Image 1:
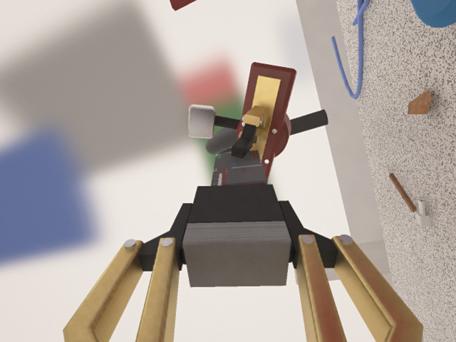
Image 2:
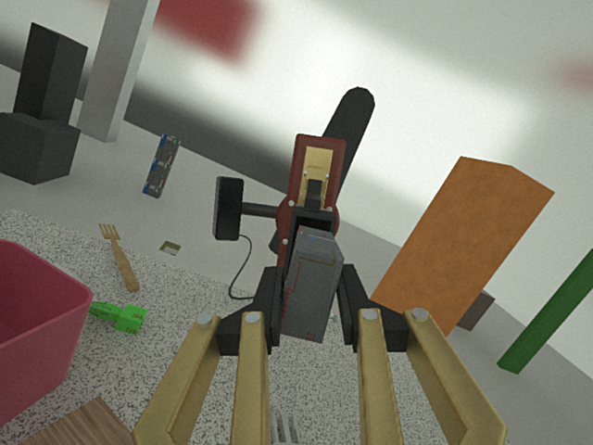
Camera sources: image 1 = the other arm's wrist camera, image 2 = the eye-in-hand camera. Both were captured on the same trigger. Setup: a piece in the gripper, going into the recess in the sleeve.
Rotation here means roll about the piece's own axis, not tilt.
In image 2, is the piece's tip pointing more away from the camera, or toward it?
away
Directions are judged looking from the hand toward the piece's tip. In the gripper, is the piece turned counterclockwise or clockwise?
clockwise
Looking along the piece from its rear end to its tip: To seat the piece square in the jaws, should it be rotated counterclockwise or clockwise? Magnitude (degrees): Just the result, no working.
16° counterclockwise
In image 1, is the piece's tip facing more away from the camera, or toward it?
toward
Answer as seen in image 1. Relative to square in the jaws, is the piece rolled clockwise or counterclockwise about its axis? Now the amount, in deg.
16° counterclockwise
